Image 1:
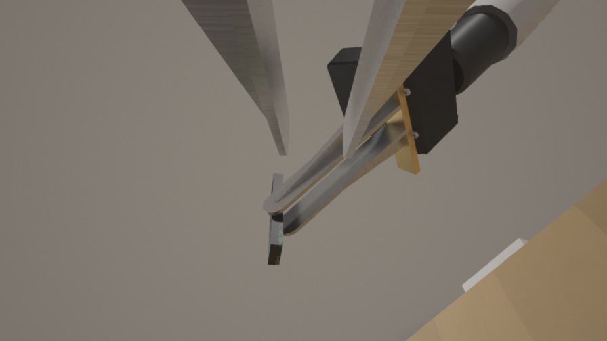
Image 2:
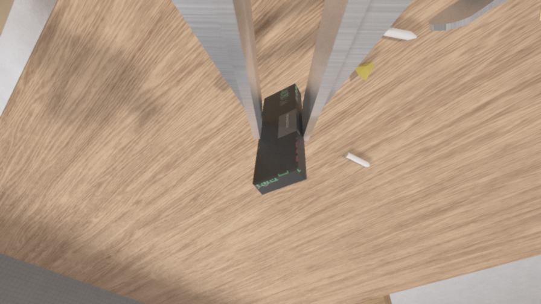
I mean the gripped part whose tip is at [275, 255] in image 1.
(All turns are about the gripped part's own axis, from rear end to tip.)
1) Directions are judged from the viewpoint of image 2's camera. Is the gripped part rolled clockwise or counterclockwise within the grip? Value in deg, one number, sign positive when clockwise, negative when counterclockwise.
-31
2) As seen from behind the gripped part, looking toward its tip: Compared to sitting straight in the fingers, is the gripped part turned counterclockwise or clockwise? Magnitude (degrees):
counterclockwise, 31°
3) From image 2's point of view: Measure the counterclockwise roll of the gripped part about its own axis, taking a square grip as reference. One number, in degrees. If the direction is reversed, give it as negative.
31
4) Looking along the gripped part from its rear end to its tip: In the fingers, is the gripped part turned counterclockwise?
yes
